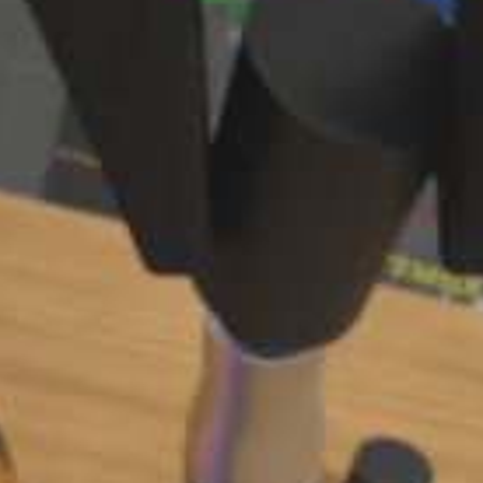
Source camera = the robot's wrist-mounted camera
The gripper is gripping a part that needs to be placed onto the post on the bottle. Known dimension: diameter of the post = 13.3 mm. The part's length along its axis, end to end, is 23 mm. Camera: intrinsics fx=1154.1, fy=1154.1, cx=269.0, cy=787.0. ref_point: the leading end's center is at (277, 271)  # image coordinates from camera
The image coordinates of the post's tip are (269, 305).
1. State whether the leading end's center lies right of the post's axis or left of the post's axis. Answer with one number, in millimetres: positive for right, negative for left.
+0.4

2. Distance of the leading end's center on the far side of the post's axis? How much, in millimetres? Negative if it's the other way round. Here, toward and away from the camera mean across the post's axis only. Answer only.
-3.8

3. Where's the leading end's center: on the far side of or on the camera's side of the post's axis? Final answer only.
camera's side

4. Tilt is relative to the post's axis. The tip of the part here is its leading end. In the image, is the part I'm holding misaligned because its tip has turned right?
No

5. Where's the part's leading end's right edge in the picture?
(366, 294)

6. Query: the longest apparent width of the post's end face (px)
132 px

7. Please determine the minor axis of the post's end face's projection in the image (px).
110 px

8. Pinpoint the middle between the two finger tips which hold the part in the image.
(322, 203)

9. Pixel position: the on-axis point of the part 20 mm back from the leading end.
(346, 88)

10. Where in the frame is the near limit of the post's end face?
(263, 362)

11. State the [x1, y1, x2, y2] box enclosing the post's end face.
[202, 251, 334, 362]

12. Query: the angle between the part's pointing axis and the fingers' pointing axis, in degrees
15°

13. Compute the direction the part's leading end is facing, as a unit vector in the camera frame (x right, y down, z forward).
[-0.25, 0.27, 0.93]

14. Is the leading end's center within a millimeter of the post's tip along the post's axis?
no

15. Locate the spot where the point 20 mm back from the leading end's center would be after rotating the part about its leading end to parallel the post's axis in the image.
(298, 81)

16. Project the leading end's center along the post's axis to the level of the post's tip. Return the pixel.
(270, 338)

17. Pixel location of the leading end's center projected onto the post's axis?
(276, 236)

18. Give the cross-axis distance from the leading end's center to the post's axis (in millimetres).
3.8 mm
